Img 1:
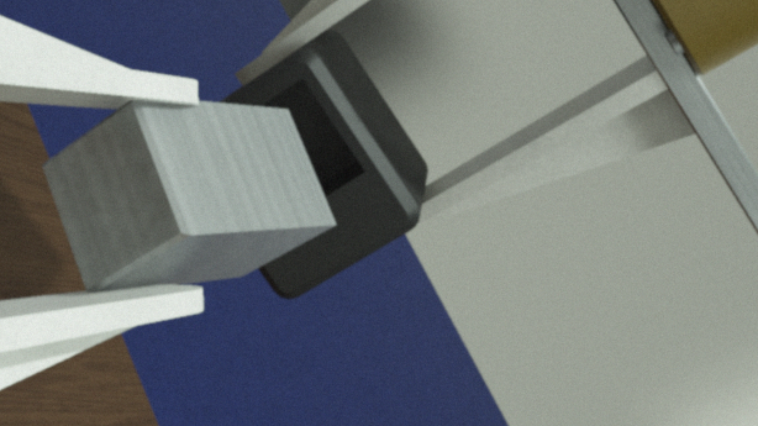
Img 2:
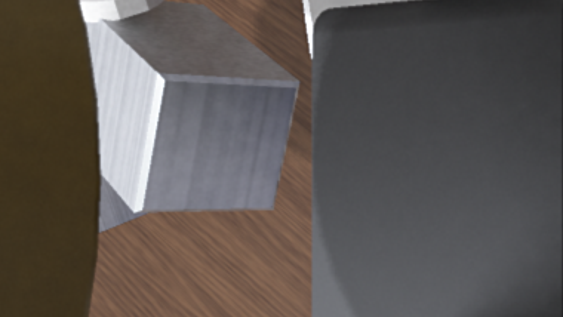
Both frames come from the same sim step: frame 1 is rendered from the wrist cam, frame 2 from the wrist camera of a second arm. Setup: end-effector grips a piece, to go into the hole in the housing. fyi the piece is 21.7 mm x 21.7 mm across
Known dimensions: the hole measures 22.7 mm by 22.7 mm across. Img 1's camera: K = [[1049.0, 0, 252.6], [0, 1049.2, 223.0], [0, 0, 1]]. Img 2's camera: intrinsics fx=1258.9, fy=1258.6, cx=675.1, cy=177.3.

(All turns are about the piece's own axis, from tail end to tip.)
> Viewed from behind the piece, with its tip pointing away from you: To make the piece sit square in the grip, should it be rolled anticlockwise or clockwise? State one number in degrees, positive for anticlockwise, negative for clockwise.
-25
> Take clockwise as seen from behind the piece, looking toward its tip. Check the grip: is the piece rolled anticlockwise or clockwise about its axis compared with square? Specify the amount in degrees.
anticlockwise, 25°
